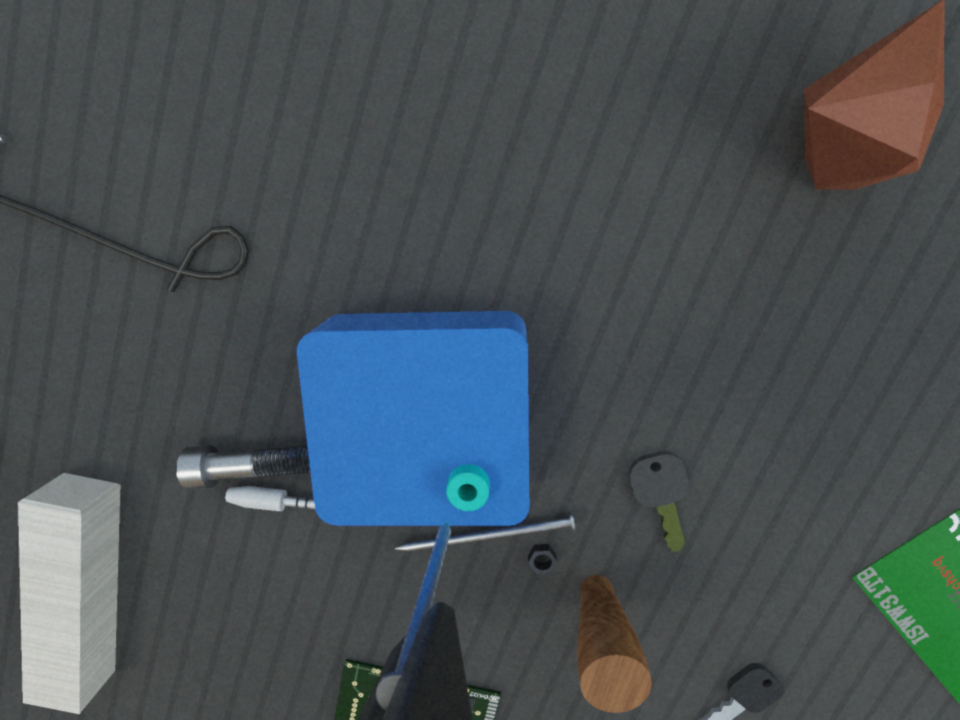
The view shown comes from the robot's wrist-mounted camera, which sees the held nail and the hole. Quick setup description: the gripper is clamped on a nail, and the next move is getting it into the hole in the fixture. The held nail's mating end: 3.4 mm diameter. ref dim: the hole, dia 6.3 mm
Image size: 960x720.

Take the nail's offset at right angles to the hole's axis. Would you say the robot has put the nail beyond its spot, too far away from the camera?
No
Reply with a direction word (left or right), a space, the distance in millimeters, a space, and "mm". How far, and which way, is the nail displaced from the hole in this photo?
left 4.4 mm
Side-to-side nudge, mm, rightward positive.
4.4 mm
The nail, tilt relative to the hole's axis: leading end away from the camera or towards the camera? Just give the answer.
Away
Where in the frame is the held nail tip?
x=447, y=523
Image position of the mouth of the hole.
x=467, y=492
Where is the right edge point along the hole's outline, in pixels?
x=477, y=494
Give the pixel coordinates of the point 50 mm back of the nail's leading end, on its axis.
x=416, y=628
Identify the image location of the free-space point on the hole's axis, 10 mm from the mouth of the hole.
x=465, y=508
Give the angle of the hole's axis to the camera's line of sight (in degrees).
28 deg
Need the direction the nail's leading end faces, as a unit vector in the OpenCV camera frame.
[0.07, -0.16, 0.98]
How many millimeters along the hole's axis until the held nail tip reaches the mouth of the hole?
23.0 mm
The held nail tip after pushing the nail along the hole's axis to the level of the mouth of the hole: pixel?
x=454, y=484
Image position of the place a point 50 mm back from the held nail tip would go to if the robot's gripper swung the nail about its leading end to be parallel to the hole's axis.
x=421, y=653
